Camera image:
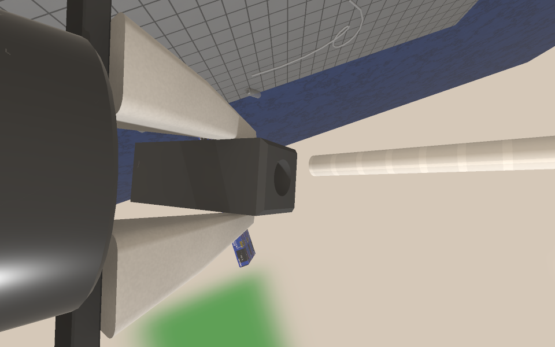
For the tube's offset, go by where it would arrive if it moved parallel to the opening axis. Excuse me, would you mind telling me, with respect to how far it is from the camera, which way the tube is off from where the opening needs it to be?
Too far from the camera
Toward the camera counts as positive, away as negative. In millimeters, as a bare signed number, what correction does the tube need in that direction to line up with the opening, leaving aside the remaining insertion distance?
11.0
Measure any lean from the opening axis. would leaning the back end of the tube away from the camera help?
yes
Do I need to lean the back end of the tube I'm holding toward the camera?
No.
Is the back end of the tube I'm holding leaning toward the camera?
Yes.
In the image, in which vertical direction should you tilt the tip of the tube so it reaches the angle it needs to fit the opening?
Up
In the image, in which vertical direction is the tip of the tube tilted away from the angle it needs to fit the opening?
Down
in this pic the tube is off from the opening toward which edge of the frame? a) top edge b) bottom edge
a
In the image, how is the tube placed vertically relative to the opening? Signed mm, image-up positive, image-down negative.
+5.1 mm
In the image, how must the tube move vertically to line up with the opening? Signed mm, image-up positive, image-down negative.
-5.1 mm
